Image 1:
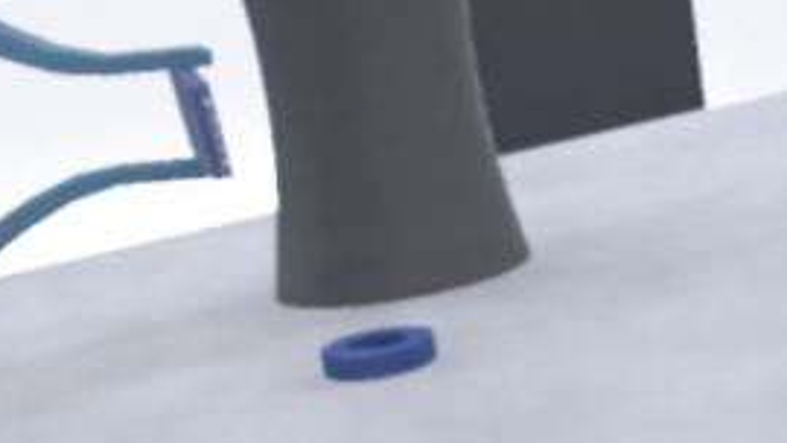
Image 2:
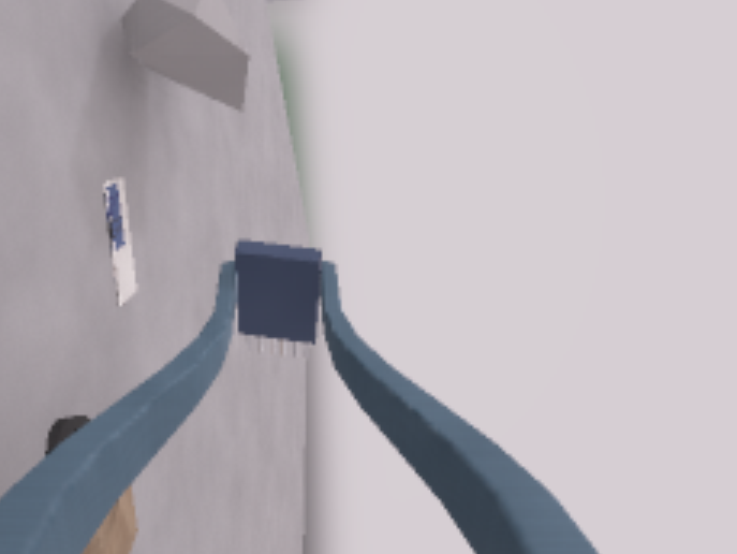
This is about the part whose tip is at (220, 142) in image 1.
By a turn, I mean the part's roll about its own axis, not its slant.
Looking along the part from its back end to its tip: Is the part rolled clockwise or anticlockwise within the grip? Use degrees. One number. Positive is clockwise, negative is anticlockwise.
+10
